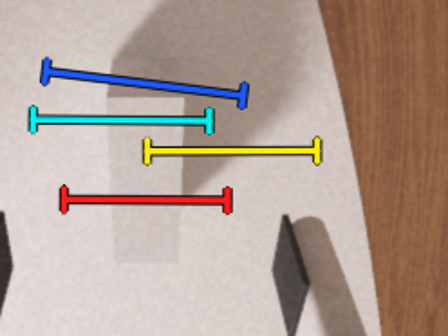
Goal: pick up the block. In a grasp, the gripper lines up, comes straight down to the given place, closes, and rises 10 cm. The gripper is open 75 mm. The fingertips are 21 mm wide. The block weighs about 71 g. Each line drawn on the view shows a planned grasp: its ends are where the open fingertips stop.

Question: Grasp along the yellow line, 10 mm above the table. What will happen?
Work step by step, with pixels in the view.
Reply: Open fingertips: (147, 151) and (317, 150)
Way in: a finger hits the block at (143, 207).
Answer: A finger hits the block on the way in.
